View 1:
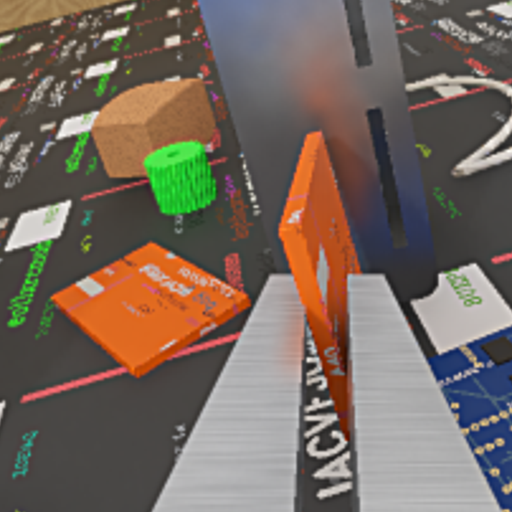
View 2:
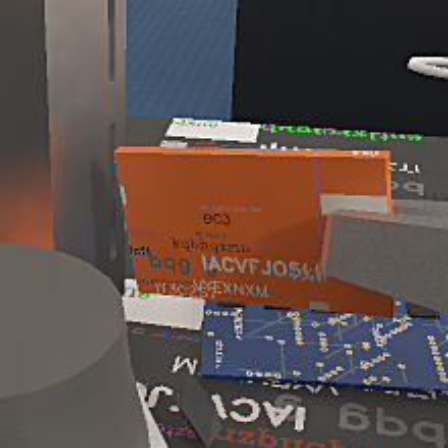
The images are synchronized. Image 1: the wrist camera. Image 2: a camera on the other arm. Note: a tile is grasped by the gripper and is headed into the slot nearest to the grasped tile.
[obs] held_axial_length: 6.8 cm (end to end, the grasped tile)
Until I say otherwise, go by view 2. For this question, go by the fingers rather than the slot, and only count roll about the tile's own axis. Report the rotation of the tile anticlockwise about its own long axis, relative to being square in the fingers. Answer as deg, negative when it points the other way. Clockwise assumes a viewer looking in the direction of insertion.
+15
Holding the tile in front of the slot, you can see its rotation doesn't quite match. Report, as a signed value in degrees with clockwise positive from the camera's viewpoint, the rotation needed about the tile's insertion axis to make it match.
+3 degrees
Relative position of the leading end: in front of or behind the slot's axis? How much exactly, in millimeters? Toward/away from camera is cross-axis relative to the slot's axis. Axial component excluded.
In front, 13 mm
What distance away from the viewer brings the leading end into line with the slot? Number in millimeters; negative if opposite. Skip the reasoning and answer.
+13
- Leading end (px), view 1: (336, 209)
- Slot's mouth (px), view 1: (387, 181)
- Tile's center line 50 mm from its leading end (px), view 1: (328, 293)
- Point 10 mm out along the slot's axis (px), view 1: (390, 197)
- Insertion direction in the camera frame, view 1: [0.00, -0.45, 0.89]
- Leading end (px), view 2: (128, 221)
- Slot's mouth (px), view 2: (112, 194)
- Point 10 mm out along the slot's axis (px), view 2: (145, 200)
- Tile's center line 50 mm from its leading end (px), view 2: (314, 232)
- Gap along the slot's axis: 11 mm
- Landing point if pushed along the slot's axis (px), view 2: (90, 214)
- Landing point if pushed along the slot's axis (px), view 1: (335, 190)
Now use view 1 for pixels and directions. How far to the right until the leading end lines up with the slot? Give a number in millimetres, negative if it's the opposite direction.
+15
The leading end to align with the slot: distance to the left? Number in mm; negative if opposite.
-15
